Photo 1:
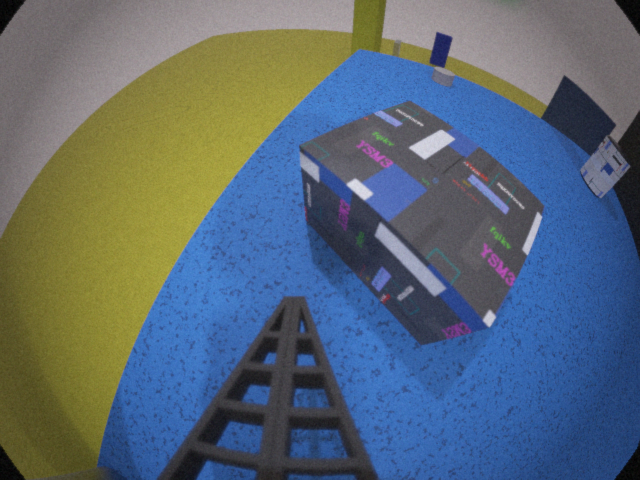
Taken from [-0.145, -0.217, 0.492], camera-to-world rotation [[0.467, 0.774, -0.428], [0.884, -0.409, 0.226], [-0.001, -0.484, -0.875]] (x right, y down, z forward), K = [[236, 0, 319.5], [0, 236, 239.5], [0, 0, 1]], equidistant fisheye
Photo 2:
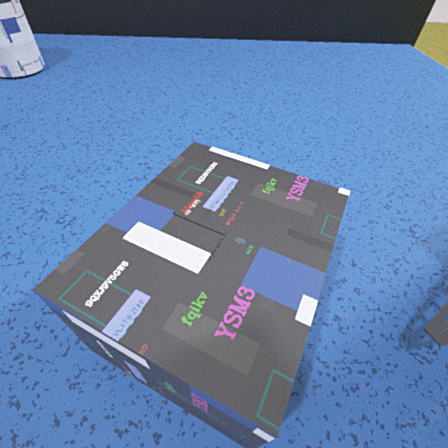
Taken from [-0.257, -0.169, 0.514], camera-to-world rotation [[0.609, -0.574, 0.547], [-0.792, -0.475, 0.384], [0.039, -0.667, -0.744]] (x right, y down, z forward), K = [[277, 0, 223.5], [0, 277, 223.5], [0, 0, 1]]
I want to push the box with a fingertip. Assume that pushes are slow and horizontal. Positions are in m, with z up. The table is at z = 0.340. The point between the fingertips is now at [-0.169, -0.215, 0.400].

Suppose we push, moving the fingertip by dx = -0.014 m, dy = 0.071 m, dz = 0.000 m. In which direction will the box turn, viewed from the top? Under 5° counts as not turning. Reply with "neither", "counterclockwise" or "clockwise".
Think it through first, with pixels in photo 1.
The push goes from [295, 303] to [412, 210].
In photo 1, it goes mostly right.
The center of mass is at [423, 211]. Projected to the push's height, it's at [437, 188].
The push's line passes through the center of mass.
Pushing right, through the center of mass, slides it with almost no turn.
Answer: neither
